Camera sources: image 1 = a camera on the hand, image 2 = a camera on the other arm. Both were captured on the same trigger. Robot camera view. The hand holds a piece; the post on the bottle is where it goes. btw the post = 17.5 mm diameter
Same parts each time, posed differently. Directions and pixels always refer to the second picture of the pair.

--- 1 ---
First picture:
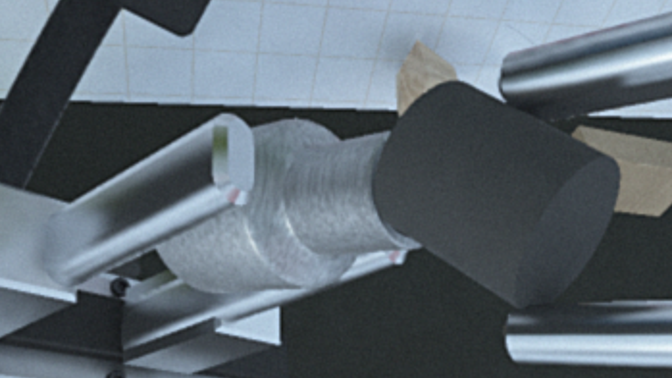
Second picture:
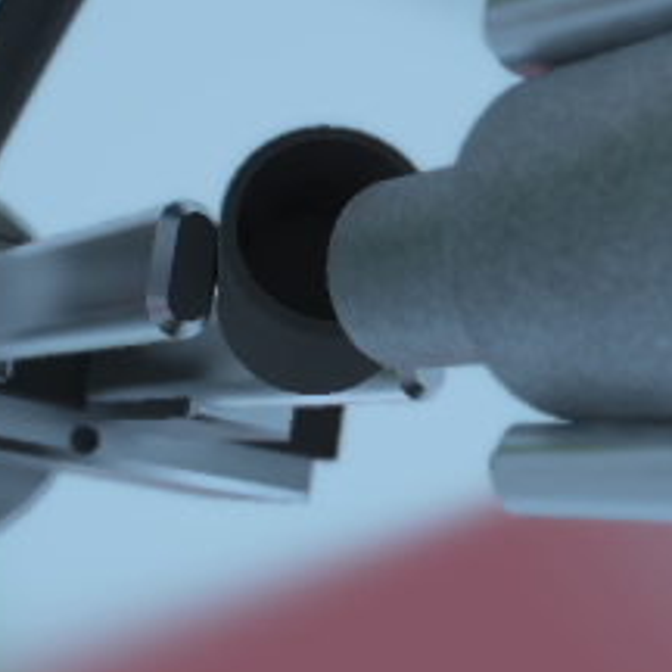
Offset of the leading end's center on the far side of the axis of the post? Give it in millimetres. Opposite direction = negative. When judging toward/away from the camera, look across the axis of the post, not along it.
-1.1
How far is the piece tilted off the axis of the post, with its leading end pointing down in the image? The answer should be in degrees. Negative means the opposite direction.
-18.1
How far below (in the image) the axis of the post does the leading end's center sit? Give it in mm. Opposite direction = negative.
-5.5
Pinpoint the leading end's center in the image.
(332, 228)
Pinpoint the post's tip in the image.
(401, 275)
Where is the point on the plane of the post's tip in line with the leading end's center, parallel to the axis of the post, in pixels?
(381, 218)

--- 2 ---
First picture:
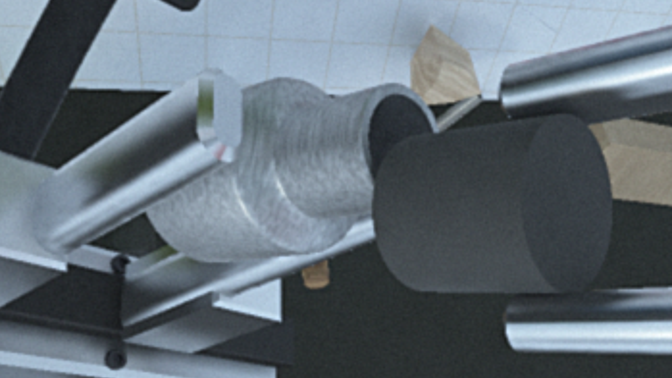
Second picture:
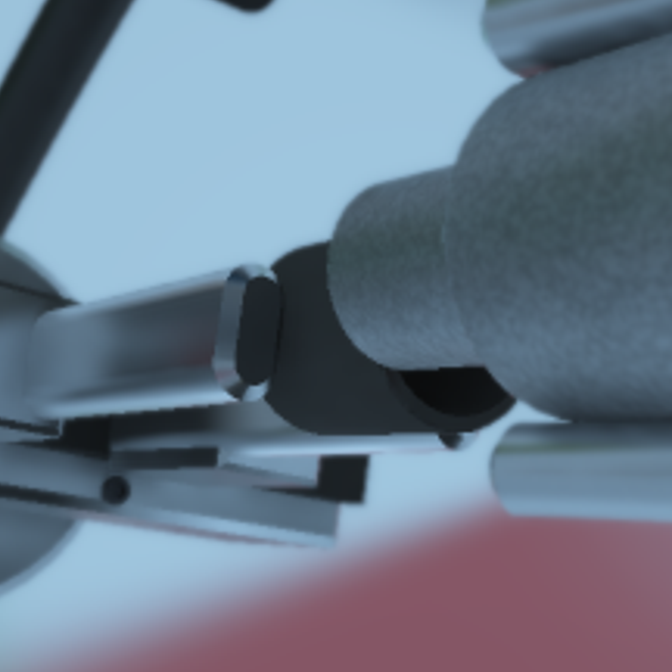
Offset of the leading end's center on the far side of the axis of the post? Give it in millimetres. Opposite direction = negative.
8.3
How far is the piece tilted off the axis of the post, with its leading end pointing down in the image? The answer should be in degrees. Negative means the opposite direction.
-0.8
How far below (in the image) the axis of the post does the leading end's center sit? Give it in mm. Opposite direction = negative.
5.2
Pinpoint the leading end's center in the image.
(461, 322)
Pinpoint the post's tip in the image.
(401, 275)
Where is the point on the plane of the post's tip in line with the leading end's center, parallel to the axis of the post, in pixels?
(473, 321)

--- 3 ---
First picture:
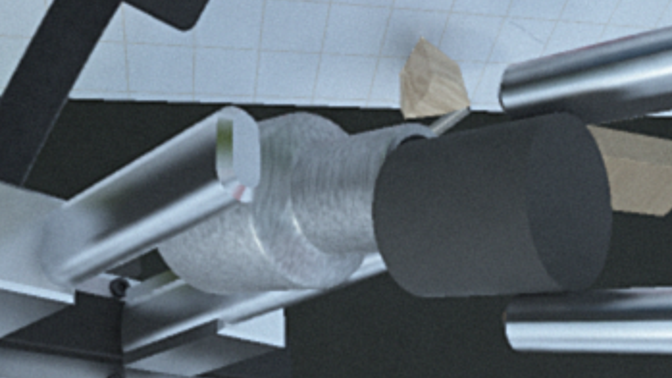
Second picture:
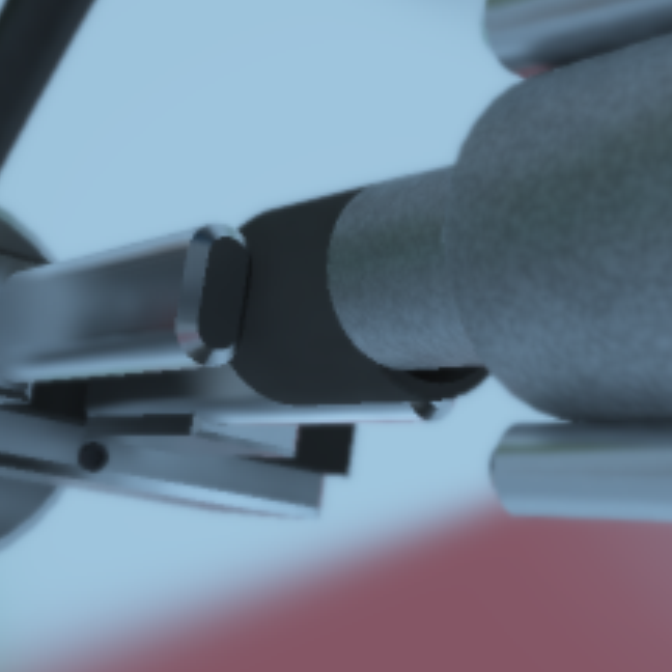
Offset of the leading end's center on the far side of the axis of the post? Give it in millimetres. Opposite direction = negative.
4.6
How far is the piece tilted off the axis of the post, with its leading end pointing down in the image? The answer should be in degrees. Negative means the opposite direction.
0.0
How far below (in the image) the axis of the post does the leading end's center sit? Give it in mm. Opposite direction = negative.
1.5
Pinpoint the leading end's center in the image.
(438, 286)
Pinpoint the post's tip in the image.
(401, 275)
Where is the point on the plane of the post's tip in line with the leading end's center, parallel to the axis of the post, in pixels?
(439, 286)

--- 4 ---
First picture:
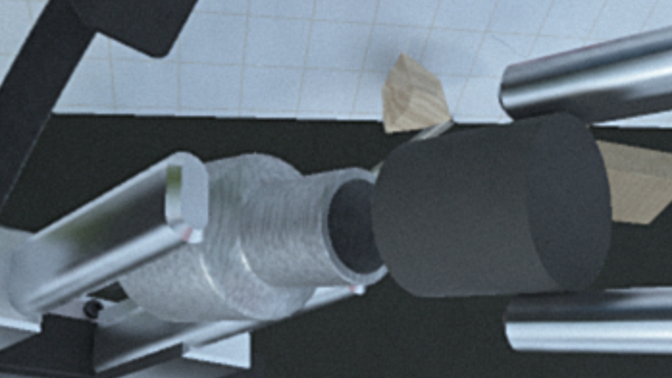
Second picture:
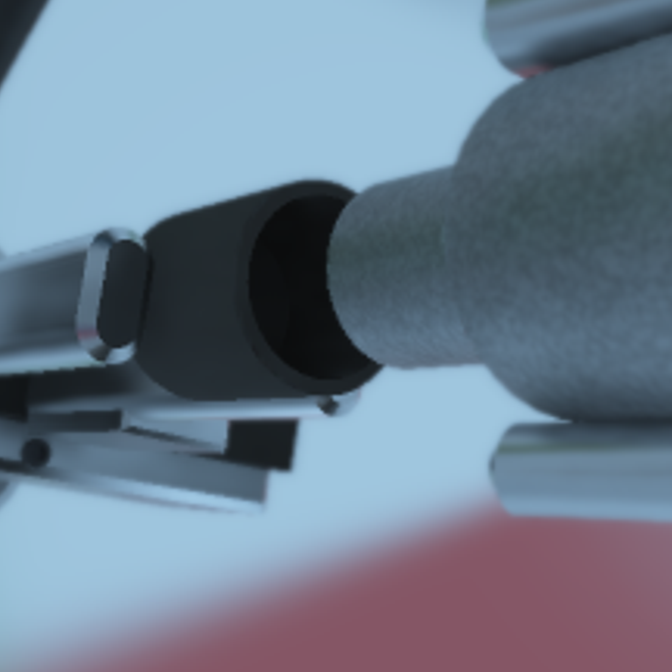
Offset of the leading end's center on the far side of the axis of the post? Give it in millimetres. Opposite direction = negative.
0.0
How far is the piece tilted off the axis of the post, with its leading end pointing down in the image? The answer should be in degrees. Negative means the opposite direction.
0.0
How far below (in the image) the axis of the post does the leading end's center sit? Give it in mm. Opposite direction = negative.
0.0
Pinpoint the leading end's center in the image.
(326, 287)
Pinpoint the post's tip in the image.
(401, 275)
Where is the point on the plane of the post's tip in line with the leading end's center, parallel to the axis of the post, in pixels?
(401, 275)
